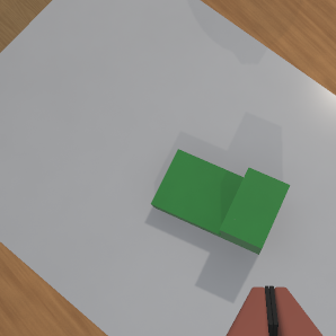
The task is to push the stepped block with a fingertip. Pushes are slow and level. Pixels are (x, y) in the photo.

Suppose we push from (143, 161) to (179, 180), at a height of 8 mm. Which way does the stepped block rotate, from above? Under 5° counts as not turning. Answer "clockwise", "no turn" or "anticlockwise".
no turn
